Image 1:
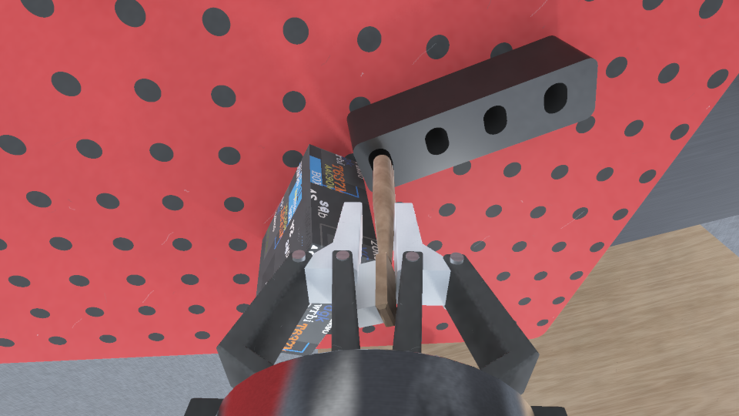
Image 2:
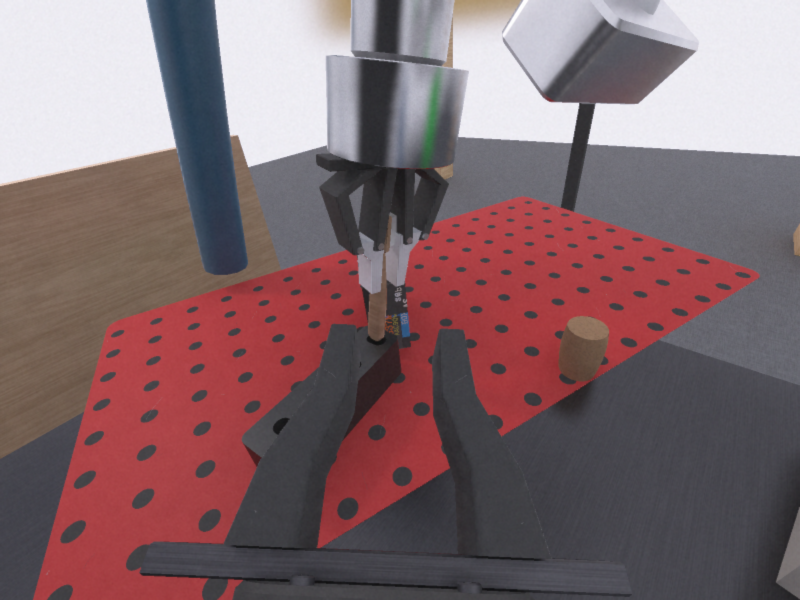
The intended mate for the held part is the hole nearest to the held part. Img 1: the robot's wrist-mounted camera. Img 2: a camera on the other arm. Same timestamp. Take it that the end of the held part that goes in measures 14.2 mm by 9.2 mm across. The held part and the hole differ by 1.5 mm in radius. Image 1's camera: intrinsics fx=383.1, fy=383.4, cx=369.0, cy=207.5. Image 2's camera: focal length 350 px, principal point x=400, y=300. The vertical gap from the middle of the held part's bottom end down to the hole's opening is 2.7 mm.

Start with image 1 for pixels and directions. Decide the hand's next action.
Swing the held part's back end 7° right and 7° farther from the camera, pivoting on its leading end. Shift the held part 1.2 mm left. Then guide it straight in.
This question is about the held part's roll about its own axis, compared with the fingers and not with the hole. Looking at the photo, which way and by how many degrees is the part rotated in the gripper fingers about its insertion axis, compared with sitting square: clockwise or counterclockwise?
counterclockwise, 19°
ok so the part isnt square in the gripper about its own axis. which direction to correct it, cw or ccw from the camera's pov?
cw
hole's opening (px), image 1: x=380, y=162
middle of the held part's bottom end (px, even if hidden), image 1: x=383, y=162
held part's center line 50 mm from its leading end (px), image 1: x=384, y=218
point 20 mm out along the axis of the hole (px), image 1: x=387, y=183
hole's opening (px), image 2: x=376, y=339
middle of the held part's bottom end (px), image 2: x=375, y=337
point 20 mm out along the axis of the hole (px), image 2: x=373, y=320
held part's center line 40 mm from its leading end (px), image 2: x=378, y=296
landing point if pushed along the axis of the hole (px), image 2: x=376, y=340
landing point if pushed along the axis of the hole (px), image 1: x=382, y=160
